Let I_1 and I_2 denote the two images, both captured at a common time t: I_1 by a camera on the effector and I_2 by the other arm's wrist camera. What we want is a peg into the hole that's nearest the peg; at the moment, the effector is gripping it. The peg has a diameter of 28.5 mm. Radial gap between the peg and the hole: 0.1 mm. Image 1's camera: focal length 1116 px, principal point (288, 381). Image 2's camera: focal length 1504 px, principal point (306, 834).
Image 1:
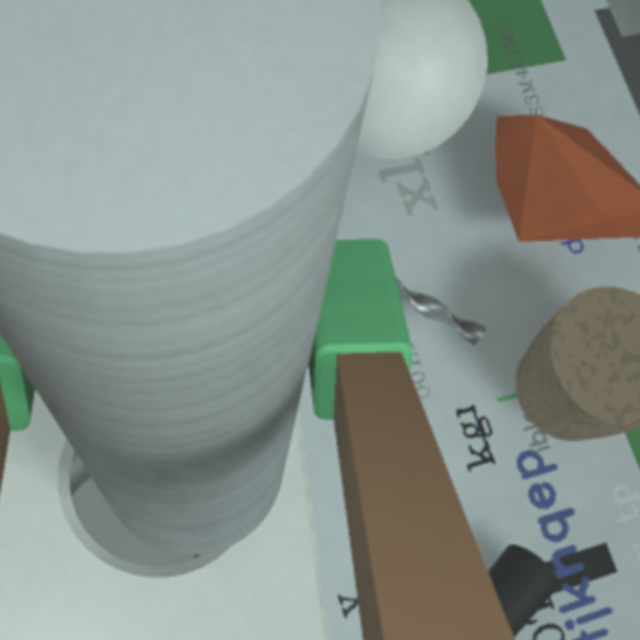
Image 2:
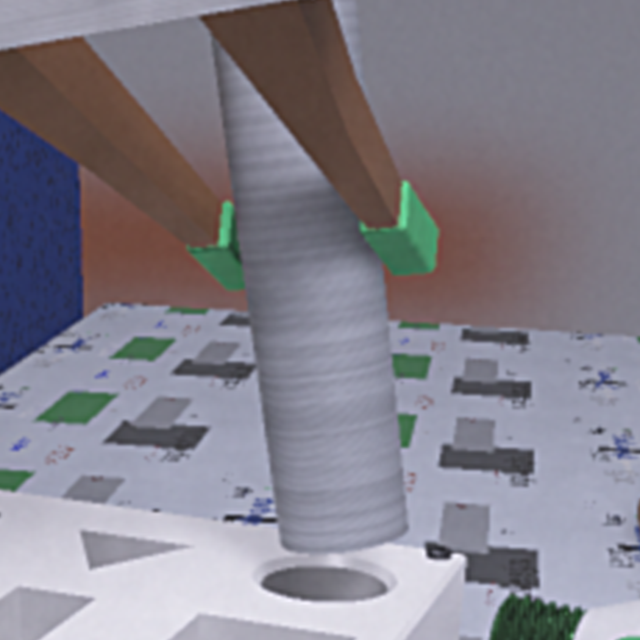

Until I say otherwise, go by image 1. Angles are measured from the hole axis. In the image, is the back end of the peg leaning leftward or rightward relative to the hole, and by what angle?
Leftward, 10°

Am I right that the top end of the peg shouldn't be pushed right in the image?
No

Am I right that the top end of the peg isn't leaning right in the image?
Yes

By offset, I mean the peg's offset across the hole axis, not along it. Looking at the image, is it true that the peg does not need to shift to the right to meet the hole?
Yes

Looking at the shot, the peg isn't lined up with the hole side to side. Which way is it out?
Right

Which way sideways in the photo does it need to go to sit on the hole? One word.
left

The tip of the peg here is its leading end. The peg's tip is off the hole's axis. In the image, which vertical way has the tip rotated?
Up

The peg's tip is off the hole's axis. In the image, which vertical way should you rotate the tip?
Down
